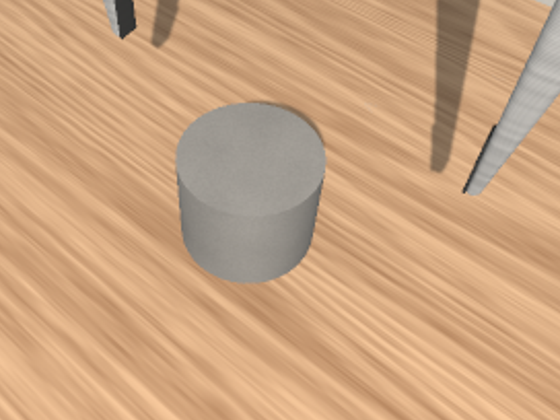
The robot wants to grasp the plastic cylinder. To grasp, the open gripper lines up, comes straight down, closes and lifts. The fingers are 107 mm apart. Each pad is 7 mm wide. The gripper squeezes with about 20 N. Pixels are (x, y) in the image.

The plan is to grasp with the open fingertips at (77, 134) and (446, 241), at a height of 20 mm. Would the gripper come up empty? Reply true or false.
false
